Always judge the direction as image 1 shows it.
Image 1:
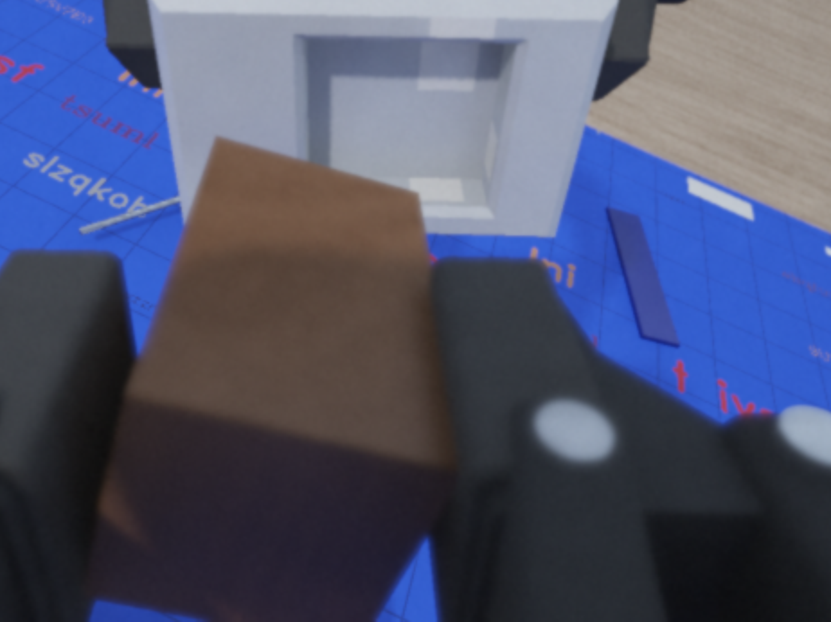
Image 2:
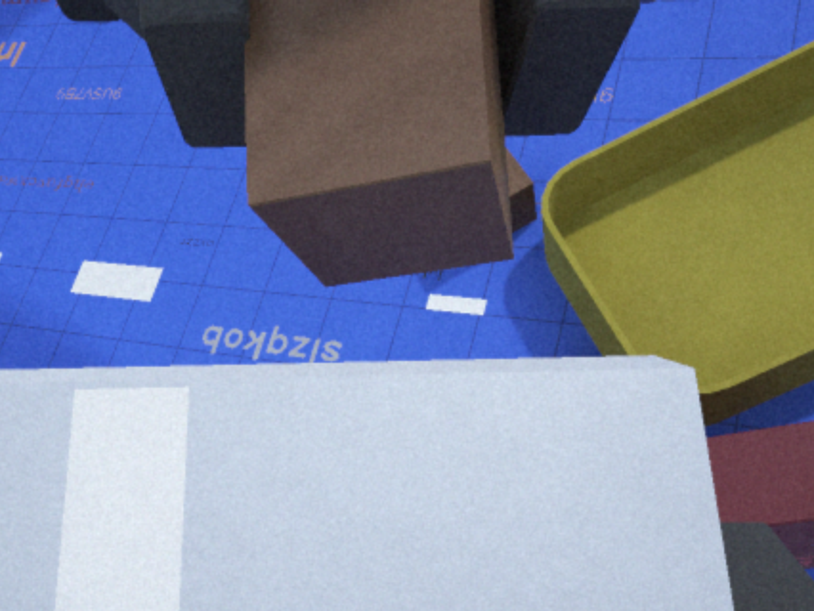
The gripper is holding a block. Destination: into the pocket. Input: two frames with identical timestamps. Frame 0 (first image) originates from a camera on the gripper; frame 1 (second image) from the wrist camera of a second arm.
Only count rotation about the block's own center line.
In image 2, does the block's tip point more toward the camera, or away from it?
Toward
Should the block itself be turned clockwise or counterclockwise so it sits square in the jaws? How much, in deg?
Counterclockwise, 17°
